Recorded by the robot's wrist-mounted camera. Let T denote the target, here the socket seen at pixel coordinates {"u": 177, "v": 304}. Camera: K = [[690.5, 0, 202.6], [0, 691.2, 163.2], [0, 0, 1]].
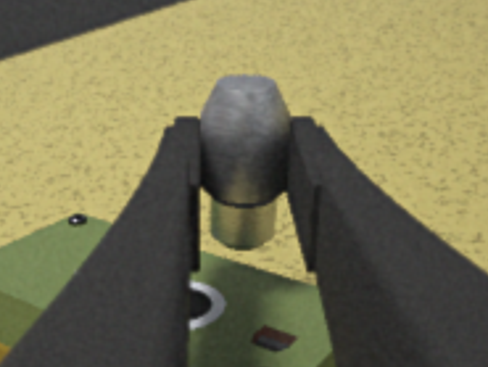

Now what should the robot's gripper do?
Swing the gripped connector's back end 3° farther from the camera, pivoting on its tip. Move the gripped connector 15.0 mm left and 8.9 mm closer to the camera. Then slide it straight in.
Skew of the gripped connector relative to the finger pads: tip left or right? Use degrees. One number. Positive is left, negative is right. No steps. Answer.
0
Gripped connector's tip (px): (242, 239)
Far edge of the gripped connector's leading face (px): (241, 228)
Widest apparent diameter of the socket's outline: 71 px
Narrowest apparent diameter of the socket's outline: 36 px
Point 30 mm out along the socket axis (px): (174, 179)
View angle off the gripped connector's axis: 62°
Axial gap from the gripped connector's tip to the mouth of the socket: 11.8 mm
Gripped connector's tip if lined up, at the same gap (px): (176, 257)
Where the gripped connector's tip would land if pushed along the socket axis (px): (241, 284)
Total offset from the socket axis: 17.5 mm
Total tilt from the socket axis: 3°
